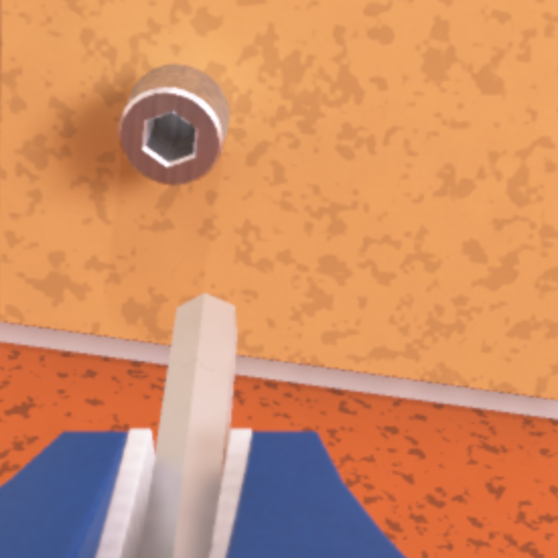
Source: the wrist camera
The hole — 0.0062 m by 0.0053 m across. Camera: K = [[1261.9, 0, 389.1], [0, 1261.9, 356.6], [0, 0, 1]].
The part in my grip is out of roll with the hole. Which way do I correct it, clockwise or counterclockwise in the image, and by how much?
Clockwise, by 10°.
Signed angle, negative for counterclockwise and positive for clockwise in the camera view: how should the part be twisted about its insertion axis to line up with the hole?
10°
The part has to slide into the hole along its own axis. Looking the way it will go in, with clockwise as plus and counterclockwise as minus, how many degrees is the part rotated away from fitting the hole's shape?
-10°
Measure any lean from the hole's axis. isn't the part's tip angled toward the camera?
yes
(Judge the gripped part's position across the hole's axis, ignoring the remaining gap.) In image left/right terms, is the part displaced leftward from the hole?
No
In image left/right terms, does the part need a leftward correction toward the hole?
Yes
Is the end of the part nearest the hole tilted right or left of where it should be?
left
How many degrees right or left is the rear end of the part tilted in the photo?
3° right.
